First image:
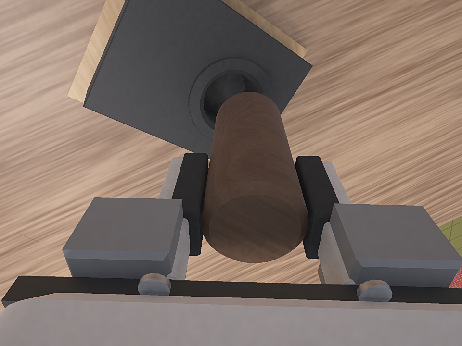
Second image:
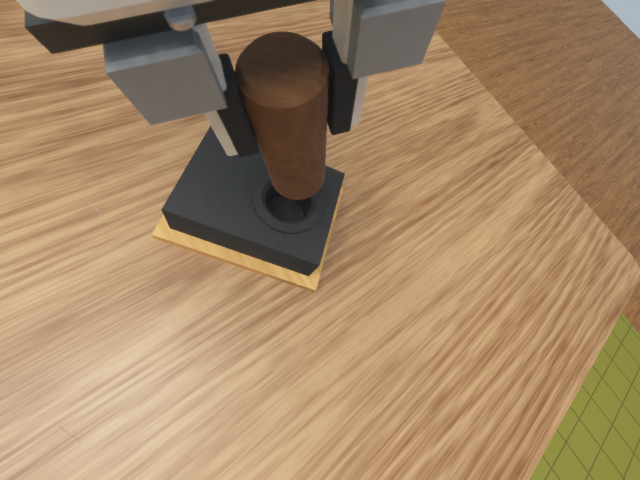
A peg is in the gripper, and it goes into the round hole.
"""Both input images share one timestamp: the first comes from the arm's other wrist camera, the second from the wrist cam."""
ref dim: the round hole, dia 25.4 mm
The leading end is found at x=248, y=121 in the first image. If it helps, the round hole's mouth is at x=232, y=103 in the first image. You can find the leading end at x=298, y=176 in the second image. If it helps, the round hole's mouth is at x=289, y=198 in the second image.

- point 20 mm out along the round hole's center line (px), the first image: x=247, y=120
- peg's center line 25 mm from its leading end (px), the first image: x=250, y=152
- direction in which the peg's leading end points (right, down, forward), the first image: [0.02, -0.54, 0.84]
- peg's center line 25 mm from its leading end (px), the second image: x=293, y=145
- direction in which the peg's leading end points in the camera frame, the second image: [0.00, 0.27, 0.96]
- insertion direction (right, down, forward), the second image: [-0.29, 0.35, 0.89]
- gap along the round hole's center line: 21.5 mm
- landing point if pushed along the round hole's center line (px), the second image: x=289, y=198
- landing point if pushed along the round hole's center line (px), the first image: x=232, y=103
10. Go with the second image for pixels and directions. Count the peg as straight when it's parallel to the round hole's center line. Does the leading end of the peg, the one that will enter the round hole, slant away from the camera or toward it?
away
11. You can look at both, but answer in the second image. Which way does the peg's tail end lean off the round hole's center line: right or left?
left
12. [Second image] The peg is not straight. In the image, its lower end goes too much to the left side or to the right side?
right
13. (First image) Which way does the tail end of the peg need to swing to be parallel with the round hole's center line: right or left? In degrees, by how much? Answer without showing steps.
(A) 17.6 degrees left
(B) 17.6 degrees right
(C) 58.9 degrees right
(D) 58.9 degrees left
B
